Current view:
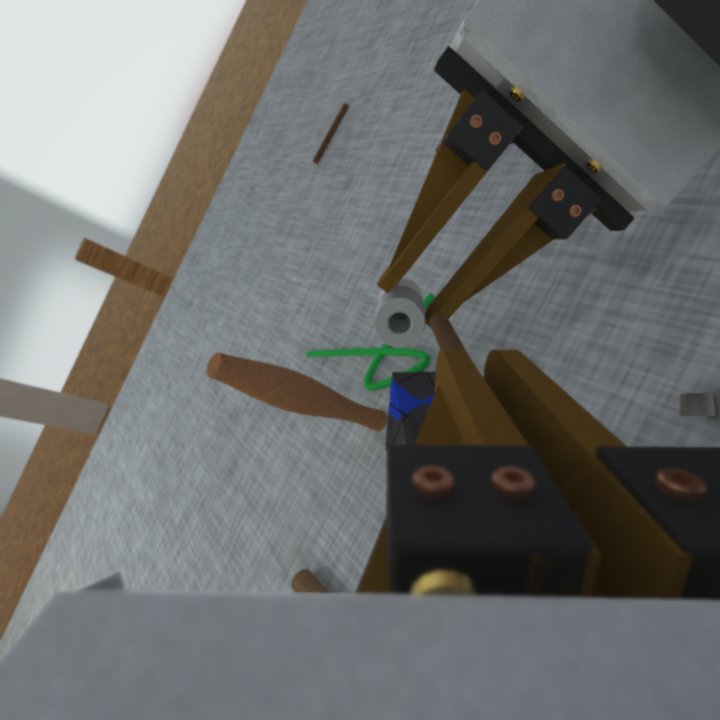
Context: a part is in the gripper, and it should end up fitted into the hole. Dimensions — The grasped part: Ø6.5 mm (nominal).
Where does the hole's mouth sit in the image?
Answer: (399, 323)
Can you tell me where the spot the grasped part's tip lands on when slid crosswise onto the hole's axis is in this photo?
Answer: (399, 324)
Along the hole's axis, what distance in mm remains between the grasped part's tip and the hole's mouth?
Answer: 1.1 mm
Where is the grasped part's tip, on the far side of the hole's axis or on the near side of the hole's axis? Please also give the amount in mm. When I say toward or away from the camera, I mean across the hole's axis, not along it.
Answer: near side, 0.3 mm
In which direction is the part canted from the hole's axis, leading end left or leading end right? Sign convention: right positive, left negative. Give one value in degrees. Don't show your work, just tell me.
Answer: -4
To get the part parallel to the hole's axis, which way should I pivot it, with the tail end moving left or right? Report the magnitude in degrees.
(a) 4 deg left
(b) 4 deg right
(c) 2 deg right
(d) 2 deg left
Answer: a
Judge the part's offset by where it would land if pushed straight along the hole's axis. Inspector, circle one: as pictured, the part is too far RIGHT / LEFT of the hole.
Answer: Right
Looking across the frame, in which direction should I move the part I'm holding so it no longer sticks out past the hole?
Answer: To the left.
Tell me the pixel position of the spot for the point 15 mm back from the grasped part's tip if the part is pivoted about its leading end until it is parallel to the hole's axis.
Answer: (441, 336)
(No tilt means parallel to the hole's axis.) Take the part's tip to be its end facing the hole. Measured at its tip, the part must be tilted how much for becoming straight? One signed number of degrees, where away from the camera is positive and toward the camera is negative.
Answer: -2°
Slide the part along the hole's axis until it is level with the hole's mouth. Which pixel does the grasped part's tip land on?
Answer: (438, 320)
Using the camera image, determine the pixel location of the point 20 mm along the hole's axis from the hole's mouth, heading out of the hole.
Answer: (397, 343)
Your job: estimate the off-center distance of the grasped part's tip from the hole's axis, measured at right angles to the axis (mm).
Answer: 13.8 mm
